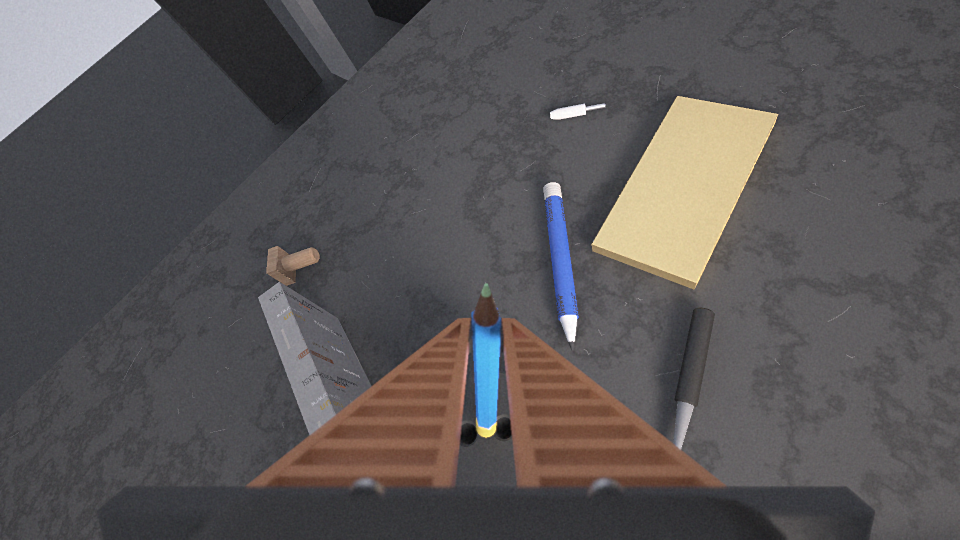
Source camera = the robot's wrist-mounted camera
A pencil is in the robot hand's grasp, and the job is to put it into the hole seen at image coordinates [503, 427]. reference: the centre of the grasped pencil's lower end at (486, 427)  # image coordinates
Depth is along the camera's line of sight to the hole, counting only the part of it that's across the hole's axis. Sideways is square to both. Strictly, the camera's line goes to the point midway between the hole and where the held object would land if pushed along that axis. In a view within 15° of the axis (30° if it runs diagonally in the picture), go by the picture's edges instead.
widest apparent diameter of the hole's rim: 22 px
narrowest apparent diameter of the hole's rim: 20 px
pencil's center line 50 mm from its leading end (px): (486, 387)
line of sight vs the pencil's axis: 20 degrees
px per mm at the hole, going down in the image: 1.9
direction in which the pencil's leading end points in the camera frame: [0.00, 0.64, 0.77]
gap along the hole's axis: 3.0 mm
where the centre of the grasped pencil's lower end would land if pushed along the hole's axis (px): (487, 428)

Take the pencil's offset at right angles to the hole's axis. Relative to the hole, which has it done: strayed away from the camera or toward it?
away

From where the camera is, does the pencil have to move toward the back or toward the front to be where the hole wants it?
front

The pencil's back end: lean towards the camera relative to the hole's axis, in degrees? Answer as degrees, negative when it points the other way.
9

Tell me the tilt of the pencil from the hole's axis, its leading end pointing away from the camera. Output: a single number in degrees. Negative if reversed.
9

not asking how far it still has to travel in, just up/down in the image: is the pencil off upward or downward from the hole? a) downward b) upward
a

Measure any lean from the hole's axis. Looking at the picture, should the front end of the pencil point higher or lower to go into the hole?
higher

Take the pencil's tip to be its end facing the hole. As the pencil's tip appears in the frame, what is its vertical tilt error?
Tip tilted down
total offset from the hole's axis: 9.2 mm
